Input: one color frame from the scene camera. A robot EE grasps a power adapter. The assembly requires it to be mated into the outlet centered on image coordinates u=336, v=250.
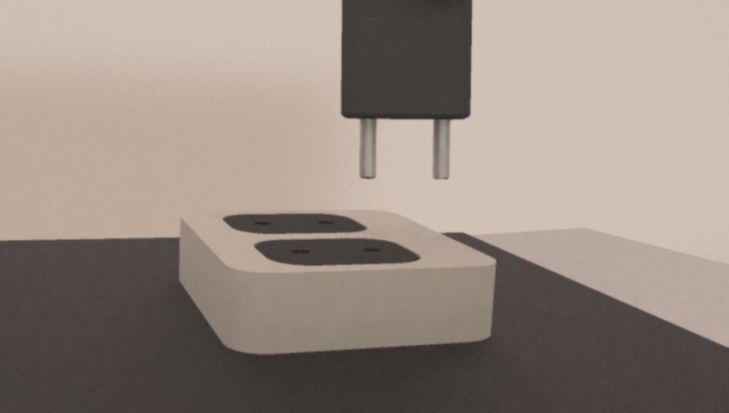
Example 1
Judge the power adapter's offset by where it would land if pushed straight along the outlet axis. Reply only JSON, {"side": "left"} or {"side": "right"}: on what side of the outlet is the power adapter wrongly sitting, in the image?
{"side": "right"}
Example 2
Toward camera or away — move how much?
8.5 mm toward the camera.
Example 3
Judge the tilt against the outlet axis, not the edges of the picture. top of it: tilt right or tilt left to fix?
right
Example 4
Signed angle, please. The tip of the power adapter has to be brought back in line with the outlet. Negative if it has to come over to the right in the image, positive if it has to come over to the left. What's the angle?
2°
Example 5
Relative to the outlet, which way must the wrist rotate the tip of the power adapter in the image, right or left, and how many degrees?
Left, 2 degrees
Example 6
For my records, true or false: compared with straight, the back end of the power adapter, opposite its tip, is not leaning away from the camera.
False
